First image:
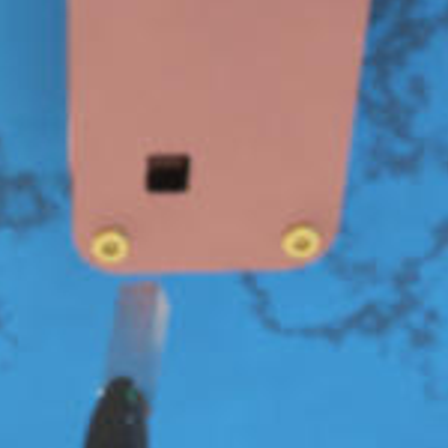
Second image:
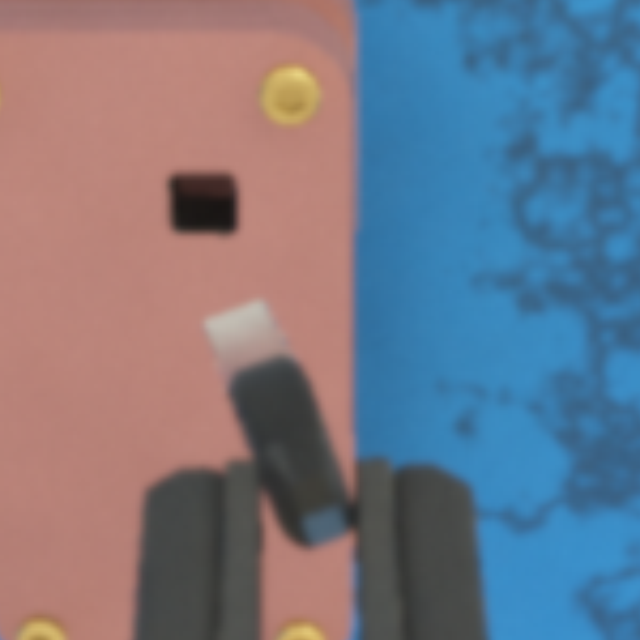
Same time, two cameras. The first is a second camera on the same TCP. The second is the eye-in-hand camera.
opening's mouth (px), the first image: [168, 173]
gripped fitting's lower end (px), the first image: [144, 295]
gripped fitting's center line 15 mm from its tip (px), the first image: [128, 391]
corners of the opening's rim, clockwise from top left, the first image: [147, 155], [189, 154], [187, 191], [146, 192]
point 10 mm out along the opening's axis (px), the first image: [175, 208]
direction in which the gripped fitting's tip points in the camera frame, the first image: [0.15, -0.78, 0.61]
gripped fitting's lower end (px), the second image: [243, 340]
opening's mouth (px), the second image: [203, 204]
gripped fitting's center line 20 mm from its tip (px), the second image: [280, 423]
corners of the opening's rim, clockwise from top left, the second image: [168, 175], [234, 175], [237, 233], [172, 233]
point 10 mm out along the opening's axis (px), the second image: [193, 259]
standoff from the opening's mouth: 27 mm
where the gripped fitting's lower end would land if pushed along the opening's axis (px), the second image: [263, 179]
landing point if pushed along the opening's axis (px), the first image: [128, 190]
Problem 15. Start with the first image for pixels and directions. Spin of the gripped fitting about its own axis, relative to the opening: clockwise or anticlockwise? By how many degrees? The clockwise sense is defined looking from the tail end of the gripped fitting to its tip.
17 degrees anticlockwise
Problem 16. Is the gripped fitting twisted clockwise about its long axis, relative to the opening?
no
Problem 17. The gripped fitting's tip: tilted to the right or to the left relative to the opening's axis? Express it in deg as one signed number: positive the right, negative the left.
14
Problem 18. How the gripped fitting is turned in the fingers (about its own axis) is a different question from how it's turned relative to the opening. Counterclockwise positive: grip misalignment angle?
+18°
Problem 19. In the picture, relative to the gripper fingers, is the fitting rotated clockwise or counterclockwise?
It's rotated counterclockwise.
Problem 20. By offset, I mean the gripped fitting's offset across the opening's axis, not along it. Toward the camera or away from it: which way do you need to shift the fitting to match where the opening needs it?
Toward
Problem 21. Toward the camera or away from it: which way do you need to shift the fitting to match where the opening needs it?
Toward
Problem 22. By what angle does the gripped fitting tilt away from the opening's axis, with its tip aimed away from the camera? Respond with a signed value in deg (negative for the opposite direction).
-14
